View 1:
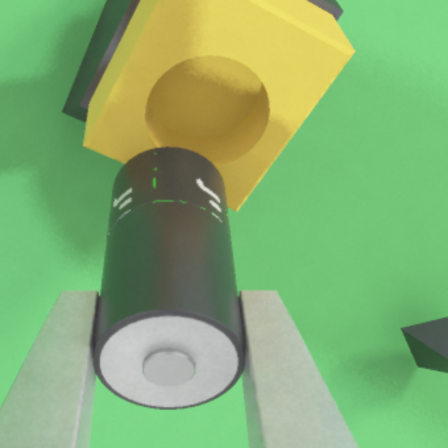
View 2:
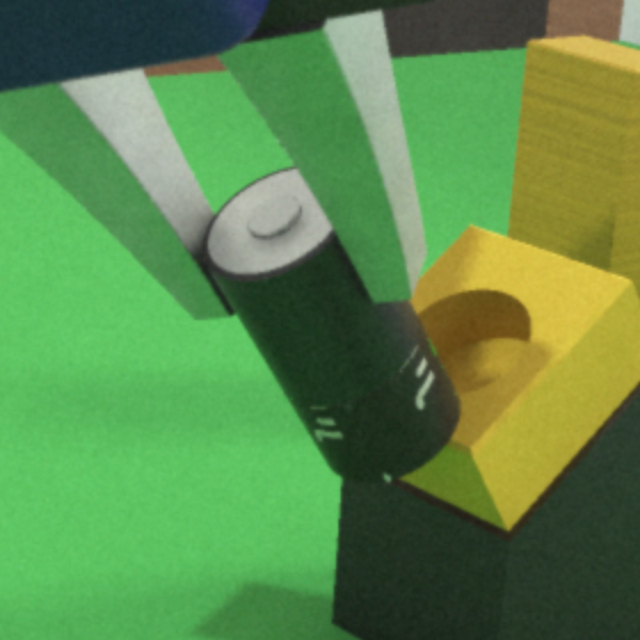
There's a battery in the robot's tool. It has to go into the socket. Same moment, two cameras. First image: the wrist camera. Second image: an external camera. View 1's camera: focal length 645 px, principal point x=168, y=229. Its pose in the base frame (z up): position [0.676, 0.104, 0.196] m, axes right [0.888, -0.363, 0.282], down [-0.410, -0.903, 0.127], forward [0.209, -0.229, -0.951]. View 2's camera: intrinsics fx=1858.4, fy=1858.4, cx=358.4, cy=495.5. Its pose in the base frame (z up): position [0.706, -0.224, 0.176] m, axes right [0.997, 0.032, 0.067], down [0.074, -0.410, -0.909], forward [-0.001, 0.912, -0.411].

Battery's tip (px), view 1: x=168, y=194
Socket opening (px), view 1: x=207, y=114
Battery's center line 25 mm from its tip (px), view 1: x=168, y=266
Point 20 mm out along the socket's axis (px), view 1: x=215, y=166
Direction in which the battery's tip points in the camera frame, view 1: [0.00, -0.62, 0.78]
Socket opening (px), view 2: x=460, y=342
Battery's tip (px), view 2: x=391, y=427
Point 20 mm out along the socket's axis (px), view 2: x=424, y=262
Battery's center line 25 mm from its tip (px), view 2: x=336, y=329
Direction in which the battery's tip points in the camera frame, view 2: [0.37, 0.62, 0.69]
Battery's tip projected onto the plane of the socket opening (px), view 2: x=392, y=429
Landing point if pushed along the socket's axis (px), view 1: x=168, y=193

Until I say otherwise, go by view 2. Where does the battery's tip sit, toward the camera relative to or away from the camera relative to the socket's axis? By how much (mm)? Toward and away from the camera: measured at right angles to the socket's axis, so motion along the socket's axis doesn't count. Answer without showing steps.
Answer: 12.7 mm toward

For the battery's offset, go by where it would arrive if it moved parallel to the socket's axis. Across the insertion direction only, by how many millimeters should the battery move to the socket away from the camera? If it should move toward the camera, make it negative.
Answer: +12.7 mm

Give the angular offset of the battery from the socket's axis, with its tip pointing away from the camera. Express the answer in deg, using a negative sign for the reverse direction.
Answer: -1

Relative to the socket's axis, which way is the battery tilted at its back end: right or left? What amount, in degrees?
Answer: 1° left
